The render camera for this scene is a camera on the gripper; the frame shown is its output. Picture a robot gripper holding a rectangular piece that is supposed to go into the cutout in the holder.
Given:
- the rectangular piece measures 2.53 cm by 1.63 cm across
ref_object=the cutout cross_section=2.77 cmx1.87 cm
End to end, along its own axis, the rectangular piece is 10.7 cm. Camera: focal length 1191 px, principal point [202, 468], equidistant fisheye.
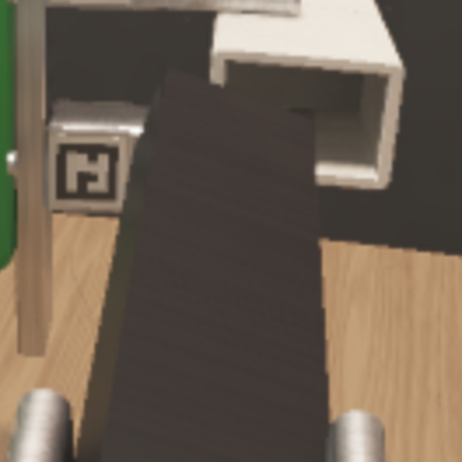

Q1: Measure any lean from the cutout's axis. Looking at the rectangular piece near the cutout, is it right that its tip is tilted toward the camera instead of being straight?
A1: Yes
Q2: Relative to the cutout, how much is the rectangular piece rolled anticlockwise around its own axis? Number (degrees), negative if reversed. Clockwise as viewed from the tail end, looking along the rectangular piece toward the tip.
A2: -17.9
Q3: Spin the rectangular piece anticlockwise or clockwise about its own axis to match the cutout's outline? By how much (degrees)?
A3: anticlockwise, 17.9 degrees
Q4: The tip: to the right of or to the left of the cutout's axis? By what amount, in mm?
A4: left, 13.6 mm
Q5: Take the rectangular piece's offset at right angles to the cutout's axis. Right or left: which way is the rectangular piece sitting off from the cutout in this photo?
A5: left
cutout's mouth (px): [303, 120]
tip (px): [222, 133]
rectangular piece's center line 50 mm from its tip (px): [209, 311]
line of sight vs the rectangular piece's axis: 27.6 degrees
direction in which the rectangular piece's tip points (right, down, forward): [0.05, -0.69, 0.72]
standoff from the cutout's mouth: 9.4 mm
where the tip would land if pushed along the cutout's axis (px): [223, 115]
